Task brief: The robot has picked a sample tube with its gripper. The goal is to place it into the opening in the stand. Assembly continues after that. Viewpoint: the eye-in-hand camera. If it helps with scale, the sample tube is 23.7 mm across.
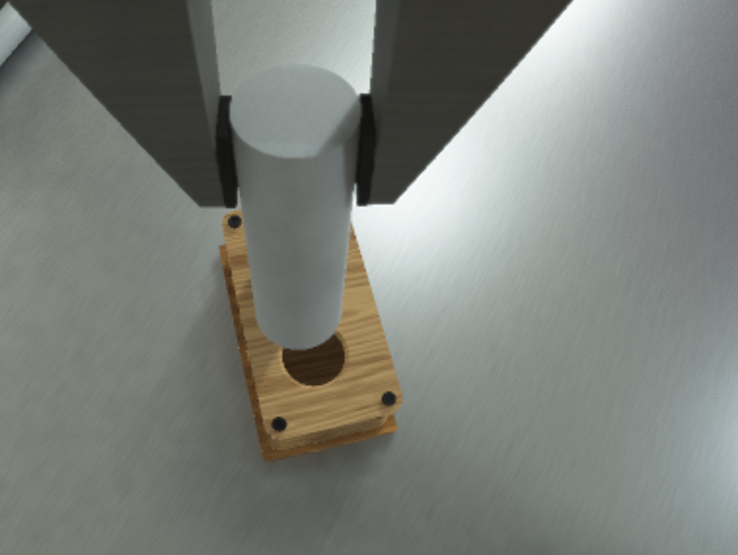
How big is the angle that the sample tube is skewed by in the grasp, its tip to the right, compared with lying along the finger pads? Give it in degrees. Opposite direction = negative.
0
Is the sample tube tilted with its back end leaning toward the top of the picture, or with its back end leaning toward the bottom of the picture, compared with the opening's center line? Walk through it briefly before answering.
Tip at (298,312)
50 mm back along its center line: (296,206)
If it were straight, that would be at (306,235)
The difference has a component of 30.5 px toward the top of the picture
At about 4.24 px/mm, that's 30.5 / 4.24 = 7.2 mm
Its back end leans asin(7.2 / 50) = 8° that way, so its tip points toward the bottom of the picture
Answer: Up
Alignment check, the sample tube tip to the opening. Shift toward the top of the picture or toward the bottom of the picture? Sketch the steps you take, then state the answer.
Tip at (298,312), opening at (313,355)
Gap along the axis ≈ 71.2 mm
Pushed straight in, it lands at (292,371)
Its miss has a component of 16.7 px toward the bottom of the picture
Scale that way ≈ 2.52 px/mm
Offset = 16.7 / 2.52 = 6.6 mm
Answer: Up
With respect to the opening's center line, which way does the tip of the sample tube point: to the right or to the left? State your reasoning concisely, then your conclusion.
Tip at (298,312)
50 mm back along its center line: (296,206)
If it were straight, that would be at (306,235)
The difference has a component of 9.3 px to the left
At about 4.73 px/mm, that's 9.3 / 4.73 = 2.0 mm
Its back end leans asin(2.0 / 50) = 2° that way, so its tip points to the right
Answer: Right
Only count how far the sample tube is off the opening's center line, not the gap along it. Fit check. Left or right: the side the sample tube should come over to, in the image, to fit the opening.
Right
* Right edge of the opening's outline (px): (345,355)
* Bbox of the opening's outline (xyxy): [282, 325, 345, 385]
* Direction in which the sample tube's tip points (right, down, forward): [0.00, 0.61, 0.79]
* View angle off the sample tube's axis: 27°
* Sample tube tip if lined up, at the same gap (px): (327,290)
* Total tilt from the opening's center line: 9°
